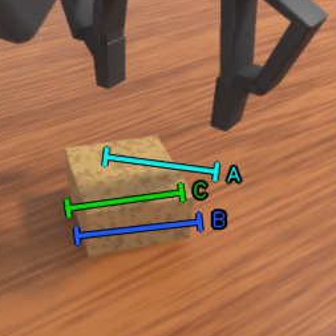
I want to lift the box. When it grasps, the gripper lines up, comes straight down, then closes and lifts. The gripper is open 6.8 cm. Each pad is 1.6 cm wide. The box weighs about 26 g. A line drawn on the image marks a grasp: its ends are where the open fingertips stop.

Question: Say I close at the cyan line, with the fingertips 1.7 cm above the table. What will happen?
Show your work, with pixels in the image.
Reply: Open fingertips: (105, 156) and (216, 171)
Way in: a finger hits the box at (100, 146).
Answer: A finger hits the box on the way in.
